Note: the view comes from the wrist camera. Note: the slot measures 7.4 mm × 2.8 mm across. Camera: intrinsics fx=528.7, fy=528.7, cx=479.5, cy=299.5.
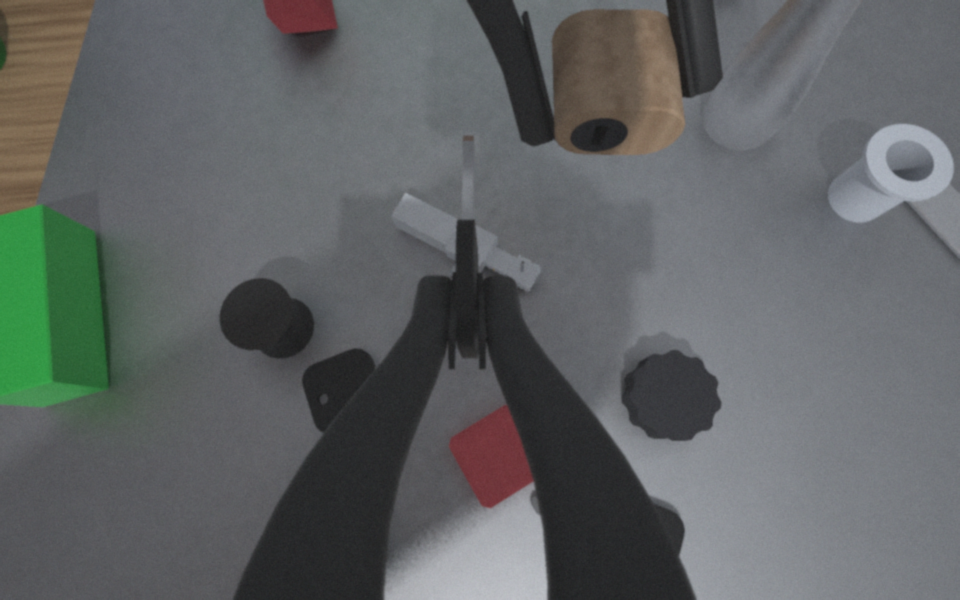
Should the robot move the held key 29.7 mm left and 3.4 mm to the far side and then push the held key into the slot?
No. That move goes the wrong way. Swing the held key's back end 2 deg to the near side, pivoting on its leading end. Shift the held key 29.7 mm right and 3.4 mm to the far side. Then push it straight in.

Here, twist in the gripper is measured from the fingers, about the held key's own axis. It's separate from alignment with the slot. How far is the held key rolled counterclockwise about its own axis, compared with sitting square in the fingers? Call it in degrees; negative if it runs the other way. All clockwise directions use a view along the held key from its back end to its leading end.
3

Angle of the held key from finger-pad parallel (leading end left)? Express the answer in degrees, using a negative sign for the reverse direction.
0

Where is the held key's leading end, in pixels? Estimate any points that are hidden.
(468, 137)

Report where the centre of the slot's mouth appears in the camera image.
(598, 135)

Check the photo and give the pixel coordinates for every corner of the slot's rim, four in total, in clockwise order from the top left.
(595, 125), (608, 125), (601, 145), (589, 144)

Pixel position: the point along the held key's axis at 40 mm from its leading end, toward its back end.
(468, 306)

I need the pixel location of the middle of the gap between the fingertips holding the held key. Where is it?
(467, 285)

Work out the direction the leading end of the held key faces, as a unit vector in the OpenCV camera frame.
[0.00, -0.97, 0.26]

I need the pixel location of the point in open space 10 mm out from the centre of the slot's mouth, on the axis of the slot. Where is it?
(601, 173)

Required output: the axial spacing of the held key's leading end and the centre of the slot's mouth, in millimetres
1.2 mm

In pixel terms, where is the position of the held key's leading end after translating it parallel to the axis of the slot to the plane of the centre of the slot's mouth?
(469, 133)

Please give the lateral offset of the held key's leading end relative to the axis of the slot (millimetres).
29.9 mm
